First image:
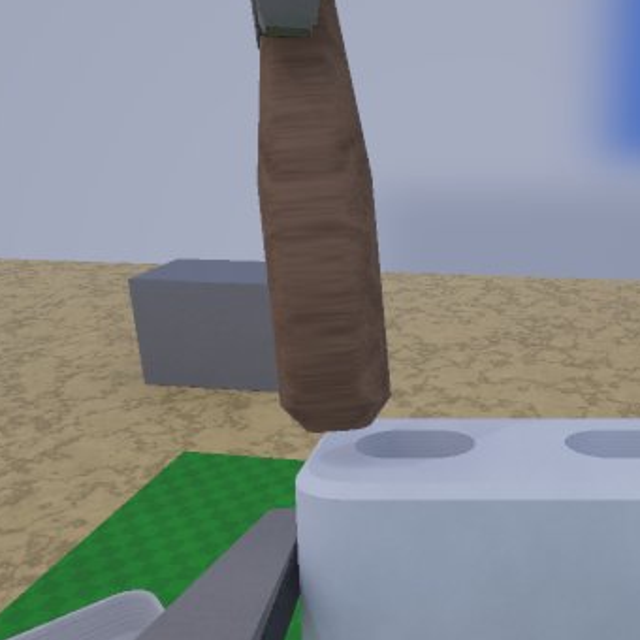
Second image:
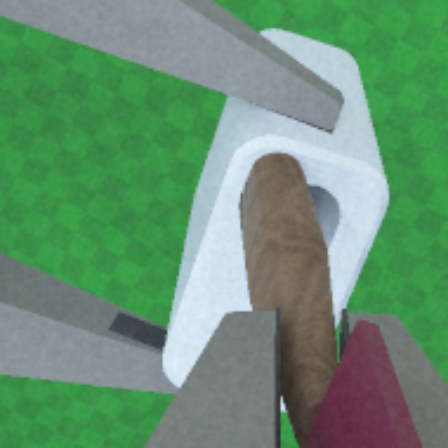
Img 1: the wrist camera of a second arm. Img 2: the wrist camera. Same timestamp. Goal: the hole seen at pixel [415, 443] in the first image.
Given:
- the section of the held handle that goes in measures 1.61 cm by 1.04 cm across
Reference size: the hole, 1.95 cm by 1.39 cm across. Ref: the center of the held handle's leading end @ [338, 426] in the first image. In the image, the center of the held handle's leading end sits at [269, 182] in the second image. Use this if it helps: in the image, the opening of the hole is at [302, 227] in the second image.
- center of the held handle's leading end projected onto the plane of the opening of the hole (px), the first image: [340, 466]
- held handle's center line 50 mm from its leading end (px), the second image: [299, 326]
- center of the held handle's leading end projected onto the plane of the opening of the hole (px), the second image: [269, 169]

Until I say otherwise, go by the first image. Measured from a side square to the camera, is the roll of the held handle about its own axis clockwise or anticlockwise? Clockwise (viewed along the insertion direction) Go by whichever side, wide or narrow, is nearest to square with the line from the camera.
clockwise

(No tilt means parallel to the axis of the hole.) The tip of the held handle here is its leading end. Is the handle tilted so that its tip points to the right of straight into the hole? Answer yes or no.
yes

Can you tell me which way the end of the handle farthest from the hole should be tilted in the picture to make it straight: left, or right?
Right
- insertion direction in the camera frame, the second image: [-0.03, -0.34, 0.94]
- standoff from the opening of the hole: 6.2 mm

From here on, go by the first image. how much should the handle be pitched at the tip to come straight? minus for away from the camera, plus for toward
-5°

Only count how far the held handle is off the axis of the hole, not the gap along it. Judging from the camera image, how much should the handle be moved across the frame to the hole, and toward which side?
11.6 mm toward the right
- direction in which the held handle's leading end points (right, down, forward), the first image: [0.08, 0.99, 0.10]
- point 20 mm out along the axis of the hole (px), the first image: [413, 321]
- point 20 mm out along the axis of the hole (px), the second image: [304, 280]

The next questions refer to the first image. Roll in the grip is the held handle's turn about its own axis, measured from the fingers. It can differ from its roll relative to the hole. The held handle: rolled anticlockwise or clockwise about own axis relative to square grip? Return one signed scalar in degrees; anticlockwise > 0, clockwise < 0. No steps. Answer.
-19

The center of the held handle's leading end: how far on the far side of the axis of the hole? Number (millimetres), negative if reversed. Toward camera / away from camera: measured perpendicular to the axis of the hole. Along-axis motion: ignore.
-8.8

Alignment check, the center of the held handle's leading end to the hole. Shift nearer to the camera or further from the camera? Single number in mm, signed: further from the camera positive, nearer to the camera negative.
+8.8

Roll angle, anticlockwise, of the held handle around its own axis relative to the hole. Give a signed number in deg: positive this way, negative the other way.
-1

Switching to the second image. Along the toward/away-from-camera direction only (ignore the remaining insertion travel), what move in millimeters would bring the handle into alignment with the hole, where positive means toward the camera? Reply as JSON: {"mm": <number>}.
{"mm": -13.1}

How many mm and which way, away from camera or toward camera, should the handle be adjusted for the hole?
13.1 mm away from the camera.

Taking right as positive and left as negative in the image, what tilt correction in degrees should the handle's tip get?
5°

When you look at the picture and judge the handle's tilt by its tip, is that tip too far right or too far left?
The tip is too far left.
